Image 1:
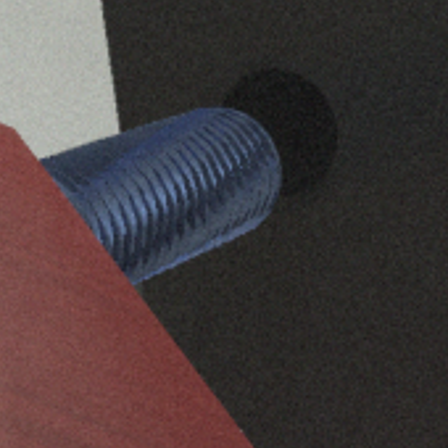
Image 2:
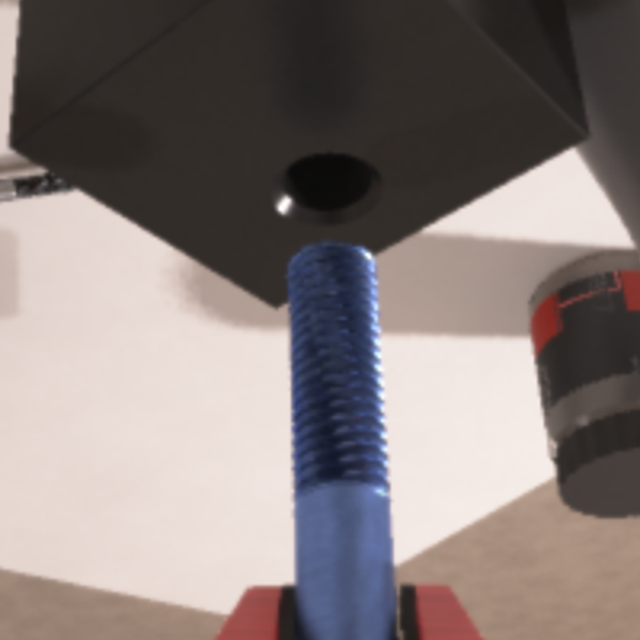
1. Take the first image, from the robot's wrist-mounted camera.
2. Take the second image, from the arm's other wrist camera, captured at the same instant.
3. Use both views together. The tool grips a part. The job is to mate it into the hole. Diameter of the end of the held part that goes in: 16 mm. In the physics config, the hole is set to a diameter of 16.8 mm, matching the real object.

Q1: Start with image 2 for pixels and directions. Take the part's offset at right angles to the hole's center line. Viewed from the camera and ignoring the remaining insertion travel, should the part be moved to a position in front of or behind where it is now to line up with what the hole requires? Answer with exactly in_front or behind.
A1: behind
